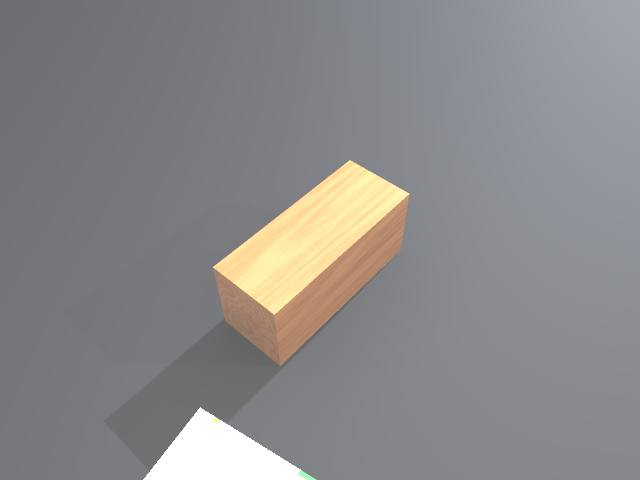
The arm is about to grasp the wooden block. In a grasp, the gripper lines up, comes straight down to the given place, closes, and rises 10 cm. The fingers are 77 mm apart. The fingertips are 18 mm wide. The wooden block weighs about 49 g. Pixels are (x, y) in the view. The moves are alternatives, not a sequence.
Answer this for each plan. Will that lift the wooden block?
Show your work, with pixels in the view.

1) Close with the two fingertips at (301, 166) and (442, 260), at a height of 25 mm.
Way in: clear.
The fingers overlap it by 10 mm from their tips.
Width at the pads: 30 mm
Once gripped, the pads press on it head-on.
Weight: about 49 g
Center of mass: (317, 257), 28 mm horizontally from the middle of where it's gripped
The pads can hold that.
Answer: Yes

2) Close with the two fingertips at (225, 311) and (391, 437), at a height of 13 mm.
Way in: a finger hits the wooden block at (234, 262).
Answer: No
